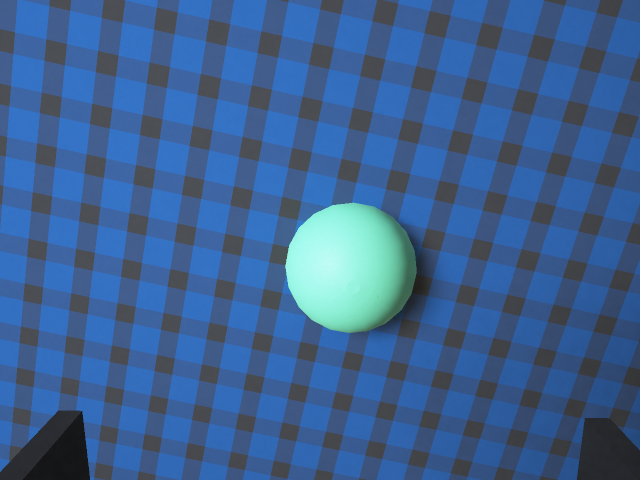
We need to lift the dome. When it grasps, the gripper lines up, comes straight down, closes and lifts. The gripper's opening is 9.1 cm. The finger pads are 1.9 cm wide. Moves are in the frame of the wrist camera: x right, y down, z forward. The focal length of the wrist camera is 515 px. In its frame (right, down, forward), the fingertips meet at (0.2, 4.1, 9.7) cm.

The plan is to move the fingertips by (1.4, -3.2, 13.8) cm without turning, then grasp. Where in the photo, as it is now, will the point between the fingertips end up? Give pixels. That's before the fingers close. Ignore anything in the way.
(354, 259)

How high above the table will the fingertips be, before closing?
1.9 cm

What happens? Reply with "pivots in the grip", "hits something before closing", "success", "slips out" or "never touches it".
slips out

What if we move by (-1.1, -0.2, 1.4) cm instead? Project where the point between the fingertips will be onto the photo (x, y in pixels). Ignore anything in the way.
(277, 422)
